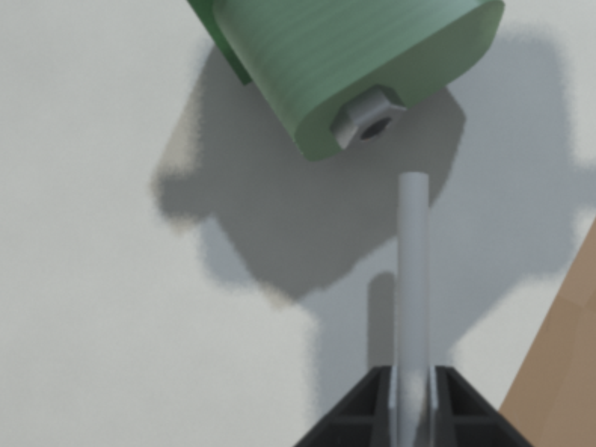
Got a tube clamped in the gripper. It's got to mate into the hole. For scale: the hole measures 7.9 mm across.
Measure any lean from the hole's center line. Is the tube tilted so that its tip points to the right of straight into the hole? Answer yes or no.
yes
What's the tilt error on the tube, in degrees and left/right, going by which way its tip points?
33° right
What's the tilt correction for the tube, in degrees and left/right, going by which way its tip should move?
33° left
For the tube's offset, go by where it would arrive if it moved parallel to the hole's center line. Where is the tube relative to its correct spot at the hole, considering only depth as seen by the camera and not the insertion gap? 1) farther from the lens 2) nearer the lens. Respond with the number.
1
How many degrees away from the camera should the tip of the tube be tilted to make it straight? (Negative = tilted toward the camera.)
-8°
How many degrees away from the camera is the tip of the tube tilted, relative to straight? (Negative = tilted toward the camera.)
8°
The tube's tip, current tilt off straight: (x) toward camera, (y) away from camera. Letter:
y
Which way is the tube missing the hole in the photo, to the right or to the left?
It's missing it to the right.
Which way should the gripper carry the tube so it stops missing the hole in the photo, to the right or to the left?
It should carry it to the left.
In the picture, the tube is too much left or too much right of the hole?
Too much right
